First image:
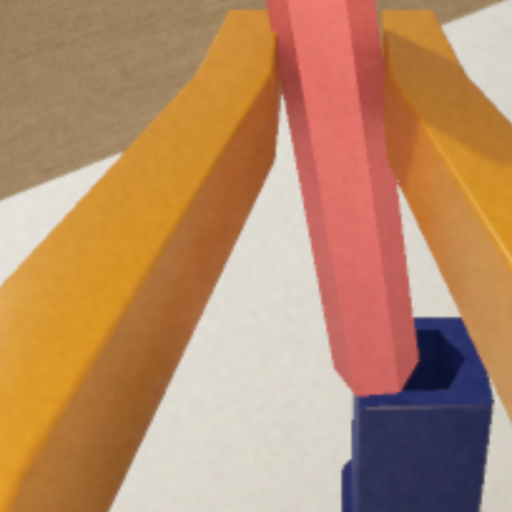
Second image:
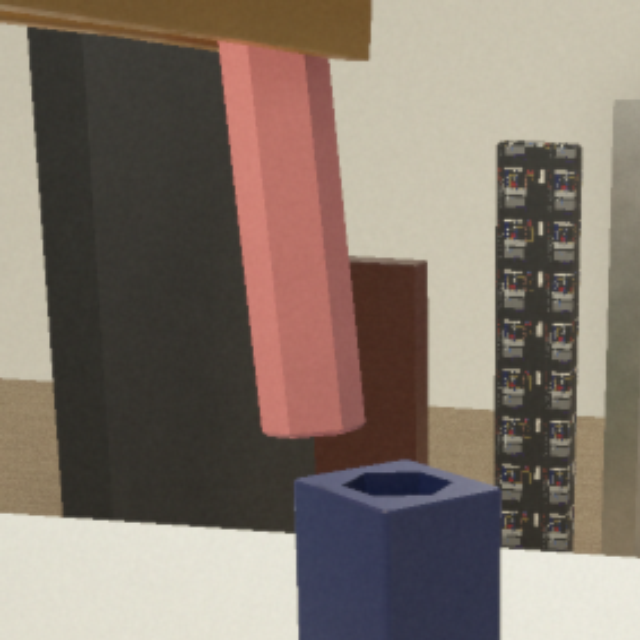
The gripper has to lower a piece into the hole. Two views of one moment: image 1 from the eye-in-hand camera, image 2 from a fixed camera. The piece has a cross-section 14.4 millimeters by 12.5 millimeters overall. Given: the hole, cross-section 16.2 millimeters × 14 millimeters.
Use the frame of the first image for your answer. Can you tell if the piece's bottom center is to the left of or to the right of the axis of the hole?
Left

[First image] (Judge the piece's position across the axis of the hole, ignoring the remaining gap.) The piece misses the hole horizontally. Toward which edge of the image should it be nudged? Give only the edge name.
right

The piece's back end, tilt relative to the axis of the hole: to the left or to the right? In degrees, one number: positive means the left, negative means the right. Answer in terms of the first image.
7.5

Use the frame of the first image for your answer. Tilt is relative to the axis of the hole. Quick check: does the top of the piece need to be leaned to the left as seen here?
No.

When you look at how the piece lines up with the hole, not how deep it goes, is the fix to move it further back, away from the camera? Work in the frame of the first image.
Yes

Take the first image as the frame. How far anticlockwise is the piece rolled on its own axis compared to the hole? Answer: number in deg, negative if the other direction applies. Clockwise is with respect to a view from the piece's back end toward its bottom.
-1.5

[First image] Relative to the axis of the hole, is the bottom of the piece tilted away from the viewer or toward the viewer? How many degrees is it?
Away, 1.2 deg

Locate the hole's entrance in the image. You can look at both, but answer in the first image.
(420,359)

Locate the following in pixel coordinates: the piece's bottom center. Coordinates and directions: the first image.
(376,367)

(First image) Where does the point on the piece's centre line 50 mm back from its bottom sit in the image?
(339,124)

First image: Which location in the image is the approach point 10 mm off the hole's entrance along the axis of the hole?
(423,318)

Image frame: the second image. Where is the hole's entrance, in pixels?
(397,483)

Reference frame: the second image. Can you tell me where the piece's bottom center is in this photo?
(314,432)

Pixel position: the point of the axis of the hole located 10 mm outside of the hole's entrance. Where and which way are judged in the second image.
(397,416)

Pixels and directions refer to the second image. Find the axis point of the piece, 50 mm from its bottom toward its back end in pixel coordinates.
(276,72)

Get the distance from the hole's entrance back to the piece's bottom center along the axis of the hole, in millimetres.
7.1 mm

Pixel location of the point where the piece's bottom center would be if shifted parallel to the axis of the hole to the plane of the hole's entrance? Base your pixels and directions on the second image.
(316,480)

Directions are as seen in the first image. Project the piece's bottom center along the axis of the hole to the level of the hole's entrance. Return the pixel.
(375,396)
